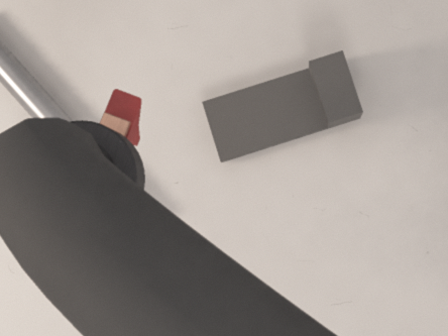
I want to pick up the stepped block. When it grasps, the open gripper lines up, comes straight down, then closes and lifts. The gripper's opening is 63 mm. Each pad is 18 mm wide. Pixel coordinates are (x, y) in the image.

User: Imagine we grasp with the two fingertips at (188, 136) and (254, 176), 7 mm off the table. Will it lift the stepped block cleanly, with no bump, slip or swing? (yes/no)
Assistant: no
